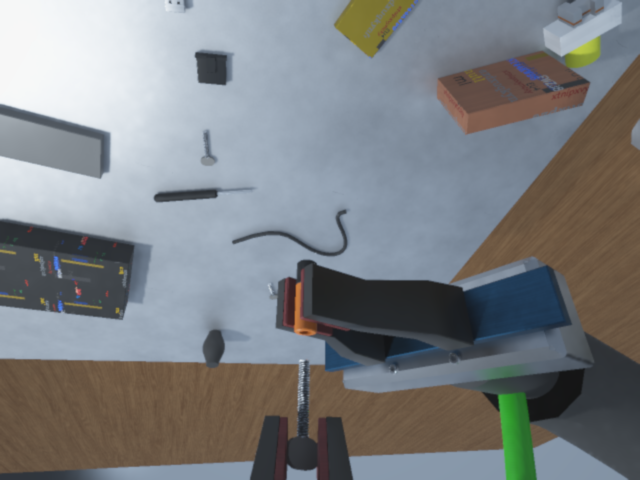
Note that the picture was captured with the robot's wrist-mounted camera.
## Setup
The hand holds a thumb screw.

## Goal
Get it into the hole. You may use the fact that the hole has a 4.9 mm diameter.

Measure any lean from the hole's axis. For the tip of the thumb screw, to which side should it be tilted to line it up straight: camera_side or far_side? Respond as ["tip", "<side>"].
["tip", "camera_side"]

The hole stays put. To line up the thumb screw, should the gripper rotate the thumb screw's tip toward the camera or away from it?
Rotate the tip 10° toward the camera.
